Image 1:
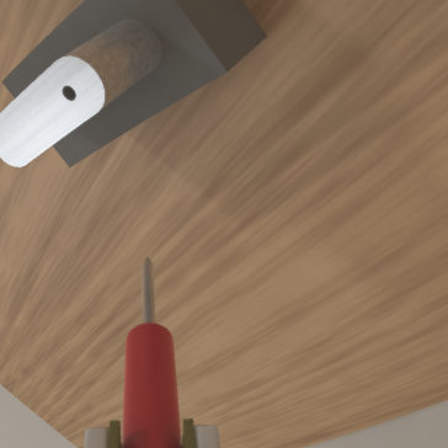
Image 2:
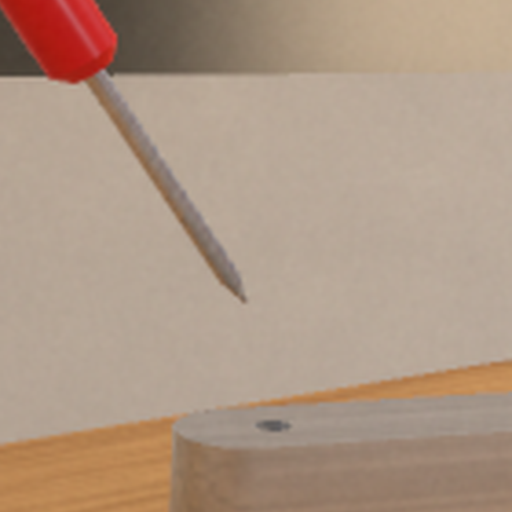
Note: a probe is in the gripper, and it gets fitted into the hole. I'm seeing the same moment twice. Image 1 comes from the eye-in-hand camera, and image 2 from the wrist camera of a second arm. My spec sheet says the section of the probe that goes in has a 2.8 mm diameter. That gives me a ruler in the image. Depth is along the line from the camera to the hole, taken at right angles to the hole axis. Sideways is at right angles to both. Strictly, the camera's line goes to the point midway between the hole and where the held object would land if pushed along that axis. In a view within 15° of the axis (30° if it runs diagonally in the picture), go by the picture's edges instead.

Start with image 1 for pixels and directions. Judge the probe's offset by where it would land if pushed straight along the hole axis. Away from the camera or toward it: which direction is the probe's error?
Away from the camera.

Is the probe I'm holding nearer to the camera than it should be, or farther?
It's farther than it should be.

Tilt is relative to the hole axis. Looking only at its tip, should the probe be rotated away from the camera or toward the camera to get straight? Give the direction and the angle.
Toward the camera, 33°

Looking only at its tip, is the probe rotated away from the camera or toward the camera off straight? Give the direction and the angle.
Away from the camera, 33°
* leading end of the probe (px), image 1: [147, 257]
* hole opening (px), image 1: [69, 93]
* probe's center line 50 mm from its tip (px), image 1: [150, 381]
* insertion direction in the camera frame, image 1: [0.51, -0.66, 0.56]
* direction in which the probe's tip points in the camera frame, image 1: [0.00, -0.53, 0.85]
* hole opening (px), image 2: [273, 425]
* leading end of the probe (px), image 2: [246, 303]
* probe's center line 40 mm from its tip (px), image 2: [73, 42]
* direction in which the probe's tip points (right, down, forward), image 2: [0.46, 0.82, 0.33]
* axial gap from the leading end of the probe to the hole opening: 2.8 mm
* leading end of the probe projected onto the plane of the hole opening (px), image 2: [245, 324]
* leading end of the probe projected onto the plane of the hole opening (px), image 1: [152, 250]

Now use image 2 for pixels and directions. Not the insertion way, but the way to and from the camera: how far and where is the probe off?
46.2 mm too far from the camera

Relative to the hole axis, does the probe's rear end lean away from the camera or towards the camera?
towards

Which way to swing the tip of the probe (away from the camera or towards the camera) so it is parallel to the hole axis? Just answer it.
towards
